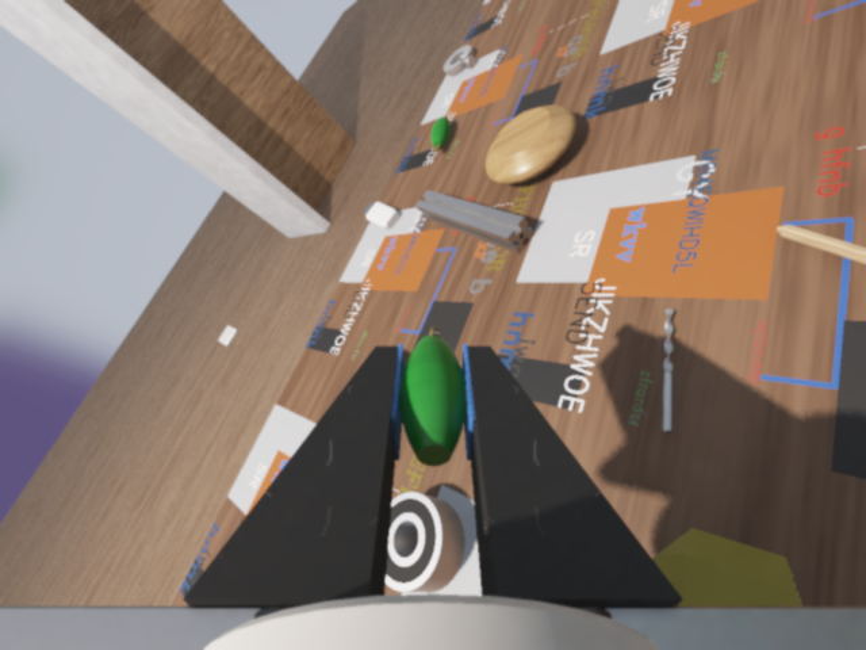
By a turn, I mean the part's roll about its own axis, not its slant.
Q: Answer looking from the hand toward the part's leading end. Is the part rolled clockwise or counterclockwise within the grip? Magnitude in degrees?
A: Clockwise, 18 degrees

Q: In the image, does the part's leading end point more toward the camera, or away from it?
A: Away

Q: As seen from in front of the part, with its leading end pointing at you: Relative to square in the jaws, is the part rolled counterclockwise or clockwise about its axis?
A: Counterclockwise

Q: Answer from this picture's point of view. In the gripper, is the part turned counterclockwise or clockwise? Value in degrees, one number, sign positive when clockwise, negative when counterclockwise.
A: +18
